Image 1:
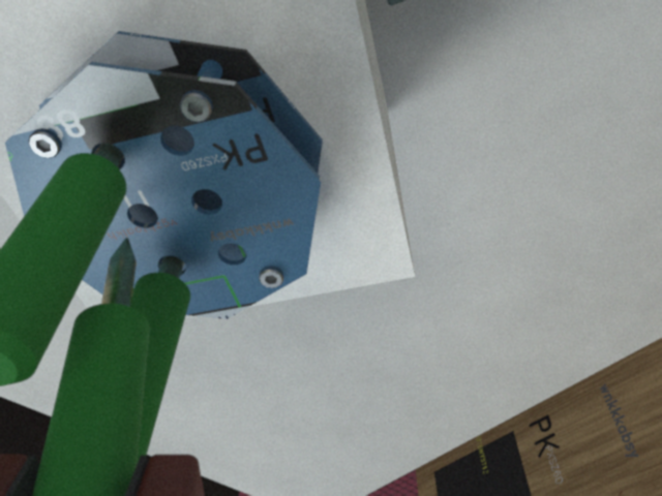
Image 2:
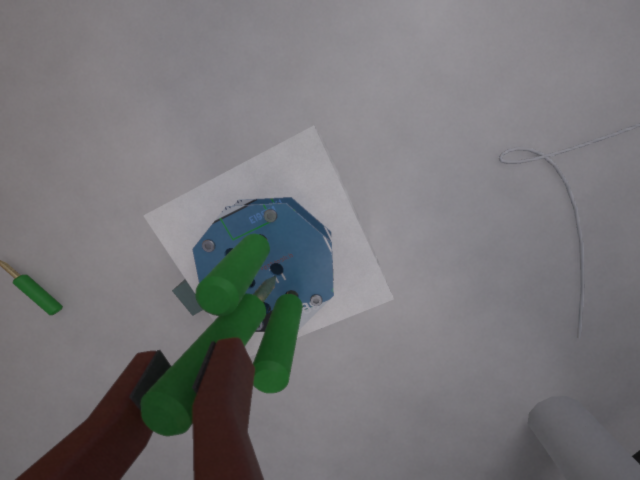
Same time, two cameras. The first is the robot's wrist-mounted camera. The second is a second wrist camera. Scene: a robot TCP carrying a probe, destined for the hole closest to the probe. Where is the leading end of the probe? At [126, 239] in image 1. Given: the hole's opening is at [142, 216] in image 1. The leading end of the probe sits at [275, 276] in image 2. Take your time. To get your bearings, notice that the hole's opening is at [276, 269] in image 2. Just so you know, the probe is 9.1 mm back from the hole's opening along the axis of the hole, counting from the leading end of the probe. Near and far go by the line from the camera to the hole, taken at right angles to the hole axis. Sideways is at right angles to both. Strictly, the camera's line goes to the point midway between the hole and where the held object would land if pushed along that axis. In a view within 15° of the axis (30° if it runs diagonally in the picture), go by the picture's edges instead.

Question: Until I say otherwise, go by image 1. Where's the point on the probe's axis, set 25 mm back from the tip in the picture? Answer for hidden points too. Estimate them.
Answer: [114, 313]

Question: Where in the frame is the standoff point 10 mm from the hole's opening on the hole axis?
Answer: [131, 241]

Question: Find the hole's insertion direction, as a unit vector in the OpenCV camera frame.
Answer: [0.00, -0.64, 0.77]

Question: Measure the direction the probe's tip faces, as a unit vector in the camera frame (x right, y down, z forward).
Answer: [-0.18, -0.63, 0.76]

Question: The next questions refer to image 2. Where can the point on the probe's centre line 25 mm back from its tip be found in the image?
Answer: [254, 303]

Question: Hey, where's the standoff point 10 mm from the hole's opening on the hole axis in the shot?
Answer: [272, 277]

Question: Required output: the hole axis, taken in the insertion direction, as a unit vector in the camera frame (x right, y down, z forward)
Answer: [0.04, -0.30, 0.95]

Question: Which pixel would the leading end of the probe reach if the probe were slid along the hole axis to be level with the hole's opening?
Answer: [278, 269]

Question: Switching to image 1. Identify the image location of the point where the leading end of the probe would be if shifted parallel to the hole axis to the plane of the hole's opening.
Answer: [137, 216]

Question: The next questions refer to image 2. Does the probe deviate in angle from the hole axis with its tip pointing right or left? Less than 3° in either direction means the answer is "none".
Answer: Right

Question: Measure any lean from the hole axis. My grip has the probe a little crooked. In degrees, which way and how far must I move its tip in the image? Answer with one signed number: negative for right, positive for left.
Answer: 8°

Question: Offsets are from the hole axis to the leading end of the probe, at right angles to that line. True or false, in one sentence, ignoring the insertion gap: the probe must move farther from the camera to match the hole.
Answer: True, it must move farther from the camera.

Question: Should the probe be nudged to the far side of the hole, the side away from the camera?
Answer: Yes

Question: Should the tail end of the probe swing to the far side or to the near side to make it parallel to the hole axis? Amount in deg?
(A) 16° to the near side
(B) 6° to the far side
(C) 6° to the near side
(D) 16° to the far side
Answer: C

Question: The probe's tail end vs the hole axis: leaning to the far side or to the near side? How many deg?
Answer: 6° to the far side

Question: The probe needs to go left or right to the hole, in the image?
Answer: Left

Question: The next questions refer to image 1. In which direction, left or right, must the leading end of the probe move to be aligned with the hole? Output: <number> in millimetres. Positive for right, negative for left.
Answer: 1.1

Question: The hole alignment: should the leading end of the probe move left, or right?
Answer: Right
